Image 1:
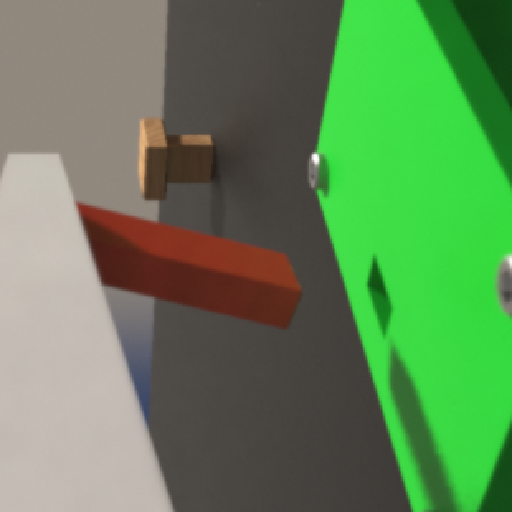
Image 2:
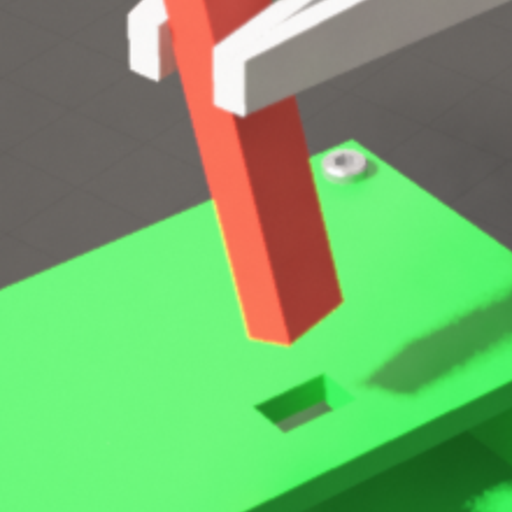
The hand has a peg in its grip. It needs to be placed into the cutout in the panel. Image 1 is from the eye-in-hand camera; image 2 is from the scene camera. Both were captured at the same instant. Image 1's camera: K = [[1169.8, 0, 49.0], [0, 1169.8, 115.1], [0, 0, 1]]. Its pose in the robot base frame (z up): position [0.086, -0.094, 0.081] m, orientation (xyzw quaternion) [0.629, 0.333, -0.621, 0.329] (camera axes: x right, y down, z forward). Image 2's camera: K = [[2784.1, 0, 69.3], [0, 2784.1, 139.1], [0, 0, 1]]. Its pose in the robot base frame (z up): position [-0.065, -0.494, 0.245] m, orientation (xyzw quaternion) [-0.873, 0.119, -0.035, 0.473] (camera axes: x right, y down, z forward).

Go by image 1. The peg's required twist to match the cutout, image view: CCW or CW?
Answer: CW
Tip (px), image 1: (288, 291)
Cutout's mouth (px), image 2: (304, 402)
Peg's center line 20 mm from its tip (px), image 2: (260, 172)
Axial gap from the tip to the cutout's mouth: 13 mm
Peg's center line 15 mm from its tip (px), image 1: (187, 266)

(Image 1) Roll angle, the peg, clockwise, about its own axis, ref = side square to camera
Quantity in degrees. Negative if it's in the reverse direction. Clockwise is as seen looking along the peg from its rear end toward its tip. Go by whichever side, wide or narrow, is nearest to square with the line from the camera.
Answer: 26
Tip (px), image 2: (297, 322)
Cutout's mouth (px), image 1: (379, 296)

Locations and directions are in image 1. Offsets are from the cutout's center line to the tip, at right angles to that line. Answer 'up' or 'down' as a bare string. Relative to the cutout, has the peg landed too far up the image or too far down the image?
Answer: up

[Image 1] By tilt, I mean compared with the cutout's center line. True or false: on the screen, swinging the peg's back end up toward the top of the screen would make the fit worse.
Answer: True

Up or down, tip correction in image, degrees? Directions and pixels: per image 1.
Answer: Up 13°
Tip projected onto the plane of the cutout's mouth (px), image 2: (298, 406)
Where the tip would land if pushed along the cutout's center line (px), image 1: (377, 291)
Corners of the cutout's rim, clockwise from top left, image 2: (251, 406), (324, 372), (357, 399), (284, 434)
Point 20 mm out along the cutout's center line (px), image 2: (303, 268)

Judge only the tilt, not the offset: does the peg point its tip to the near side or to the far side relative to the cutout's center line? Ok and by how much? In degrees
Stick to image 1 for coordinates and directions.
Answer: 8° to the far side

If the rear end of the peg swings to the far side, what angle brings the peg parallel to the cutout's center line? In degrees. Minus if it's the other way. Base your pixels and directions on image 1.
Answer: 8

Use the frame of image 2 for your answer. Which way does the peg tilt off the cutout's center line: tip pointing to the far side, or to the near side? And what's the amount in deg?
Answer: 10° to the near side

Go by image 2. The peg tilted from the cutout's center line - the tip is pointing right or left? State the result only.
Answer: Right

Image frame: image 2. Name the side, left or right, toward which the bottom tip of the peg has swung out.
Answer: right

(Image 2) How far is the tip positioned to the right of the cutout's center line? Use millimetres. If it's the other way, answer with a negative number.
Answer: -1

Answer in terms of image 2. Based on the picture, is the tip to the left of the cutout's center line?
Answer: Yes
